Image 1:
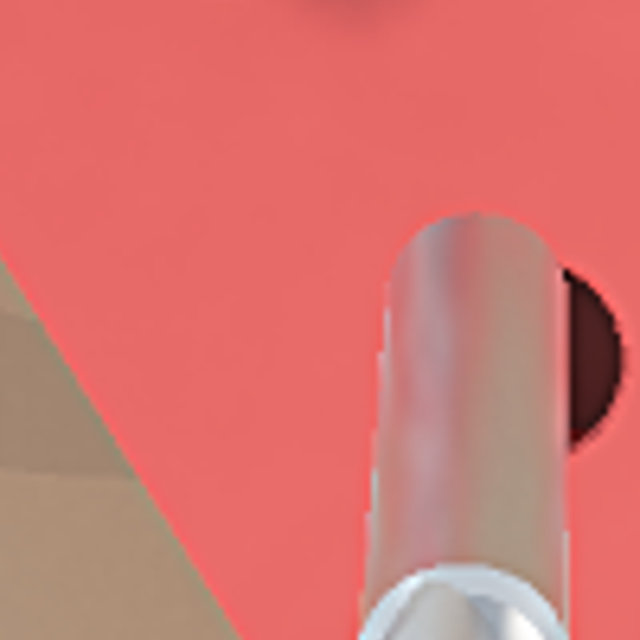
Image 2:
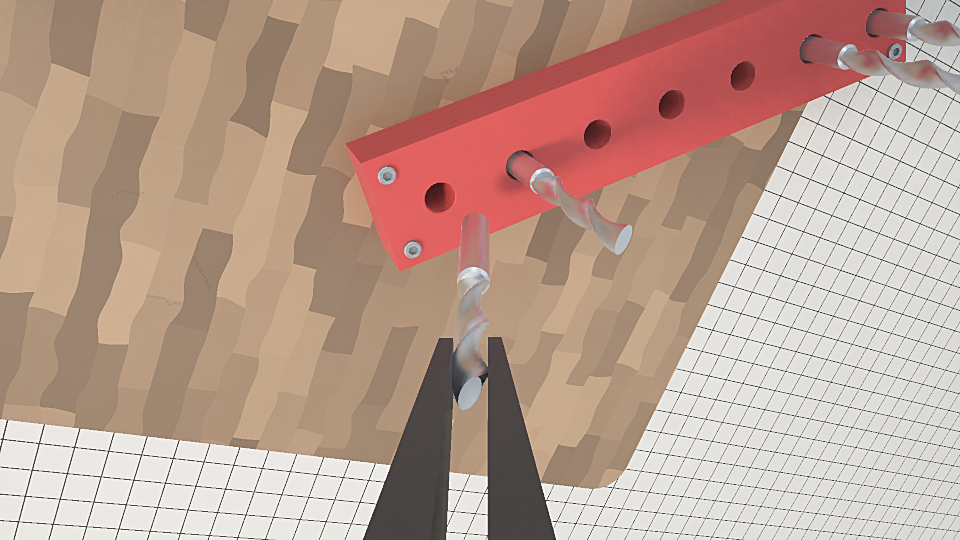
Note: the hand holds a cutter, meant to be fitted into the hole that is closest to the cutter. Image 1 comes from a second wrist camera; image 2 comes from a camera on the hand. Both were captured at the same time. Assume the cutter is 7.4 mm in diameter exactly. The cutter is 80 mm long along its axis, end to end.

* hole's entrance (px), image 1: (523, 359)
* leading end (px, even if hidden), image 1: (477, 289)
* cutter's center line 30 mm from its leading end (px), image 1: (465, 597)
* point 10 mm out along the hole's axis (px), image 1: (496, 371)
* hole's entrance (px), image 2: (440, 197)
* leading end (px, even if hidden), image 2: (475, 224)
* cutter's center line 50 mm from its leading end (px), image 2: (472, 313)
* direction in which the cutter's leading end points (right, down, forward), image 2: [0.01, -0.42, 0.91]
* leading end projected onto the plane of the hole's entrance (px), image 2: (452, 201)
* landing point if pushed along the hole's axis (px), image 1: (531, 272)

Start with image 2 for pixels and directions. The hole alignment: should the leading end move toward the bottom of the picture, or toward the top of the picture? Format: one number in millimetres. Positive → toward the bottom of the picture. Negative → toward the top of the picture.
-1.5

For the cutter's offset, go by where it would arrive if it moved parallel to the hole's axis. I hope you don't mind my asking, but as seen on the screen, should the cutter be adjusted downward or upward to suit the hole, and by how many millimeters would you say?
Upward, 1.5 mm

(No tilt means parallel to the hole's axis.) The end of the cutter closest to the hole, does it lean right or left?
It leans right.

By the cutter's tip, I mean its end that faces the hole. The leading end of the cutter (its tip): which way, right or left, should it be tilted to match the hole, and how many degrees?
Left, 20°

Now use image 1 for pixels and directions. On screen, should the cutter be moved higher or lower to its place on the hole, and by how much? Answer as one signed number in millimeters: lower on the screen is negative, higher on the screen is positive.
-3.9 mm

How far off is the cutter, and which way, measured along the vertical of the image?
3.9 mm toward the top
